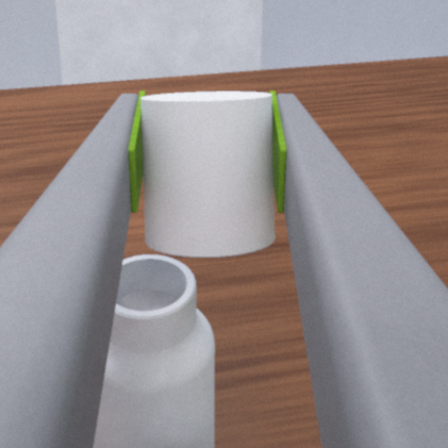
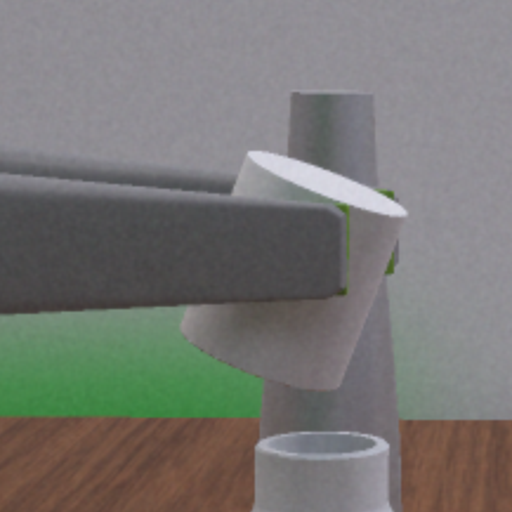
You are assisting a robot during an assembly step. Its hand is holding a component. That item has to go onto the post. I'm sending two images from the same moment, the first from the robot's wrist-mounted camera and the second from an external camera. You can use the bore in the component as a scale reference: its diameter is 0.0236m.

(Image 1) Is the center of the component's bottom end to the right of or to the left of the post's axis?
right
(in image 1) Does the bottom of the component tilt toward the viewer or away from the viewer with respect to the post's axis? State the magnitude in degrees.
toward, 21°
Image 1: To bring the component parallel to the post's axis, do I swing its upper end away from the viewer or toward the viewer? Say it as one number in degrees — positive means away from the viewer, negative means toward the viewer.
-21
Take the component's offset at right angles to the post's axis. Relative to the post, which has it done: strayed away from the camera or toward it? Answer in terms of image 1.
toward
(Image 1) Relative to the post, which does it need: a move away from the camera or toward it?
away
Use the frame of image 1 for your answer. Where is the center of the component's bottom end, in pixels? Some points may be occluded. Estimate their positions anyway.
[210, 239]
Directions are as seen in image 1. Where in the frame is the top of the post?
[146, 283]
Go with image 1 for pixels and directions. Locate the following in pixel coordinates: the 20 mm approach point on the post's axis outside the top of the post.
[143, 207]
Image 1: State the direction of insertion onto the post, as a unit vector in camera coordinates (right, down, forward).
[0.00, 0.92, 0.40]
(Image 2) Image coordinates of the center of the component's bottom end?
[259, 356]
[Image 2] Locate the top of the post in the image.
[322, 443]
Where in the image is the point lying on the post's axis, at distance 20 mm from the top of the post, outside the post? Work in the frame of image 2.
[323, 322]
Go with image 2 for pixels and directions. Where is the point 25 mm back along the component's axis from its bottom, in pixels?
[317, 210]
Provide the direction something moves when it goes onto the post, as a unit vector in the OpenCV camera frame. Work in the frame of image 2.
[-0.02, 1.00, 0.06]
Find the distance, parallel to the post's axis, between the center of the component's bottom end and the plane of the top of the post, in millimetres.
16 mm
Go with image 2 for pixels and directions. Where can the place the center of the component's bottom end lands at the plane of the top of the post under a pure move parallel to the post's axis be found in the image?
[259, 458]
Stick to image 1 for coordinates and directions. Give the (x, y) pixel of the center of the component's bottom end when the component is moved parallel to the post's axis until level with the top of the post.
[209, 302]
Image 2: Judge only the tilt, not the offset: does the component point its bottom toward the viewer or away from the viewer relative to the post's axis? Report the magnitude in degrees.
away, 5°
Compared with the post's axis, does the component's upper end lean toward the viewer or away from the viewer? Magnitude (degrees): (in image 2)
toward, 5°
